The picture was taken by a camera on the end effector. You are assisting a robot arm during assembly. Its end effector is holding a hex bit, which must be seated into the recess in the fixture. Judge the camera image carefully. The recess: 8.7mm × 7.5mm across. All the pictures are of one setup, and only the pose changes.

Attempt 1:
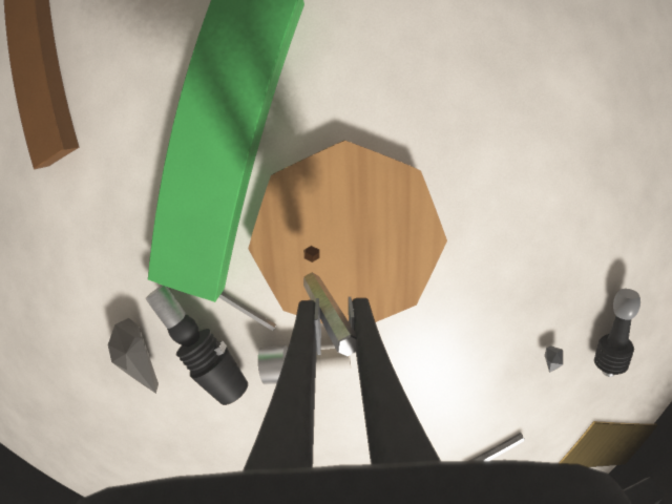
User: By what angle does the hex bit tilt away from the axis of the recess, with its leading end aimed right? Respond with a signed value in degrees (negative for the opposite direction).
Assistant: -15

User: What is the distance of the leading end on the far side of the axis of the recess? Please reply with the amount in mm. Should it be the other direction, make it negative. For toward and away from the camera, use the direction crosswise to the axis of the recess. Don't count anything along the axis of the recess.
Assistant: 4.6

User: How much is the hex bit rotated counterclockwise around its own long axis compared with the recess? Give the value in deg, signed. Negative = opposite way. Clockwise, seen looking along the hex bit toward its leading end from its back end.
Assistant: -8

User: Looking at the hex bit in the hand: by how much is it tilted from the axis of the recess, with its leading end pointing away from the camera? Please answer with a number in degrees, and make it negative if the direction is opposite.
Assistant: 3

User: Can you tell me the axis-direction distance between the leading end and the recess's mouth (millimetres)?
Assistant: 20.1 mm

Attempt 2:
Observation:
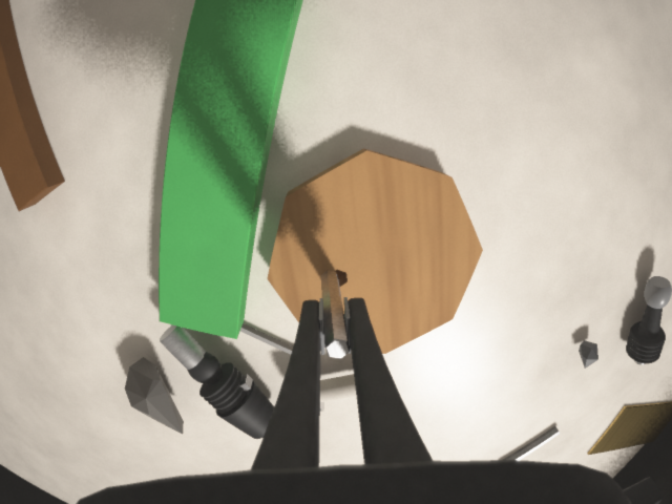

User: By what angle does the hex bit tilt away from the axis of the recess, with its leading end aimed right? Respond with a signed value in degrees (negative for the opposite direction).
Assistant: -2

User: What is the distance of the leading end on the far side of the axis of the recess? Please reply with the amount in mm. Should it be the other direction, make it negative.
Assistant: -0.9

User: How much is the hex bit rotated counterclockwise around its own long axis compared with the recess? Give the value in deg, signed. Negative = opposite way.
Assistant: 8

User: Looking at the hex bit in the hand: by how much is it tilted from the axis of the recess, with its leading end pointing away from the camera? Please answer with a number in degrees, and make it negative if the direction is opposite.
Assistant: 1

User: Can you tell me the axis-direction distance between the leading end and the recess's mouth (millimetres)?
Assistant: 0.3 mm

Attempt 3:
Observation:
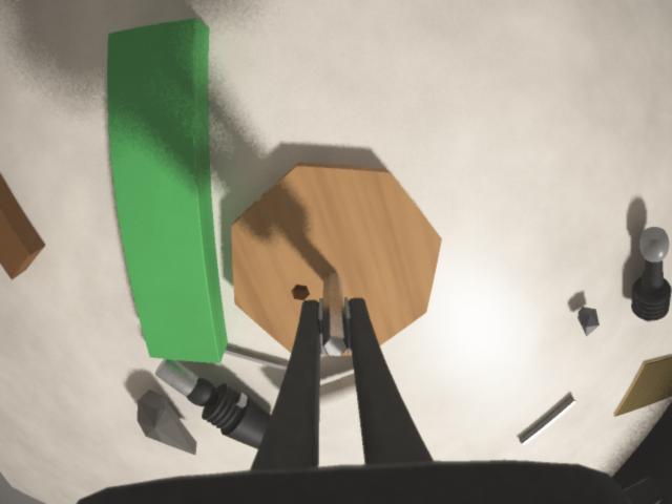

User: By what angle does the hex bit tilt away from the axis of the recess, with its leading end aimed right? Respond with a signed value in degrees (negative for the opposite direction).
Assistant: 1

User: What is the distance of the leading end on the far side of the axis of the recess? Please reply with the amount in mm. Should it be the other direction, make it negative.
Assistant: -6.9

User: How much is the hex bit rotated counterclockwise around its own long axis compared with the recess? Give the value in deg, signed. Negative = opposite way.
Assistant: 4

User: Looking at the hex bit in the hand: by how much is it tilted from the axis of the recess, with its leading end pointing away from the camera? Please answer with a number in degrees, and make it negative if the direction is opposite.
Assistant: 5

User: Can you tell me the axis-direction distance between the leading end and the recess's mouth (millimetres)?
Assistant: 0.9 mm

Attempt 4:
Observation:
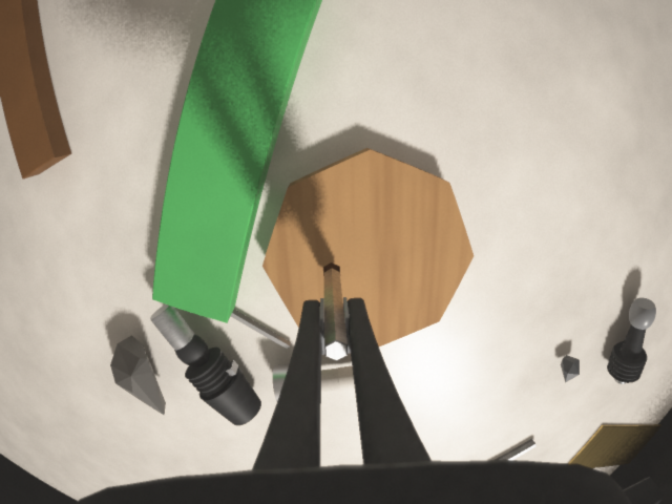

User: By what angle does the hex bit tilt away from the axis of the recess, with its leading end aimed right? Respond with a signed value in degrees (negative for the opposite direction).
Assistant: 0

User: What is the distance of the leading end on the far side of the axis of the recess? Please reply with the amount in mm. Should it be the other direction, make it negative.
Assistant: 0.0

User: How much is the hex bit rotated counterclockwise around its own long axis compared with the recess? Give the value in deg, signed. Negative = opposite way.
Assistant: 0

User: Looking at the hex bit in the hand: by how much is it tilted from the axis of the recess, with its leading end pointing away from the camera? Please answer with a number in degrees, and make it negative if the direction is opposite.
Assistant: 0

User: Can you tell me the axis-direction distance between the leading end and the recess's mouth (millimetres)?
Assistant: 5.1 mm

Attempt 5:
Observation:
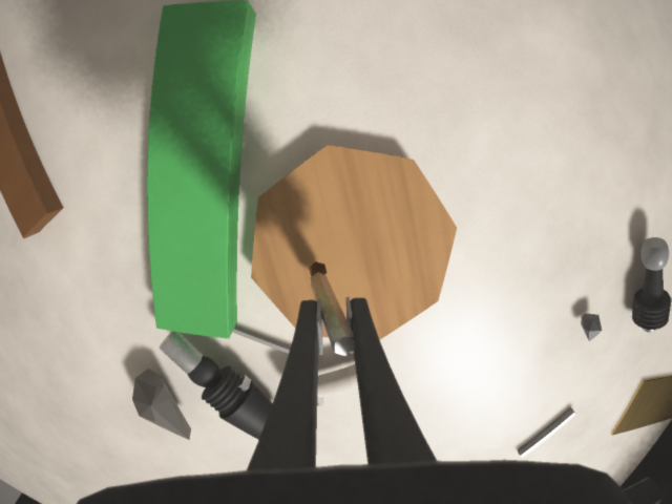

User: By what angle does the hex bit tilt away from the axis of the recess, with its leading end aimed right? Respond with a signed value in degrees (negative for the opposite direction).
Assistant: -9

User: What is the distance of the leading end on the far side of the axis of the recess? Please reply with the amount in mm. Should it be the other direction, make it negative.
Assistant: 1.6

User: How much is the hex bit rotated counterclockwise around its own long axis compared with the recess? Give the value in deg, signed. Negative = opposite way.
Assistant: -12

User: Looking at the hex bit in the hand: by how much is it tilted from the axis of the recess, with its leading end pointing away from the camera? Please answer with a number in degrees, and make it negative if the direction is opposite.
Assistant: 1

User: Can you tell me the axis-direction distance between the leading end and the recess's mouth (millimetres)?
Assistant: 7.9 mm

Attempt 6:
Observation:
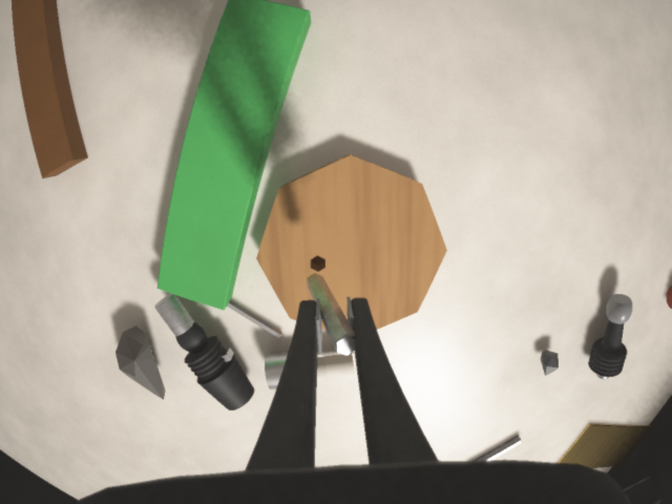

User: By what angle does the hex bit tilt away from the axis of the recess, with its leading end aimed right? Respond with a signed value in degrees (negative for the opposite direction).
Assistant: -12

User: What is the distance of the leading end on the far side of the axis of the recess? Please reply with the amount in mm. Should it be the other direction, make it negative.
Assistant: -1.0

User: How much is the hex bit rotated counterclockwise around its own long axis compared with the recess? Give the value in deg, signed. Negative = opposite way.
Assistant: 0

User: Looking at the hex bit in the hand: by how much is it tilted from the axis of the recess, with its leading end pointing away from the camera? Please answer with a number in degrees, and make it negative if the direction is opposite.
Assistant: 1

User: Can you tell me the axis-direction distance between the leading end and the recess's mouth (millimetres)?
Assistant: 25.0 mm
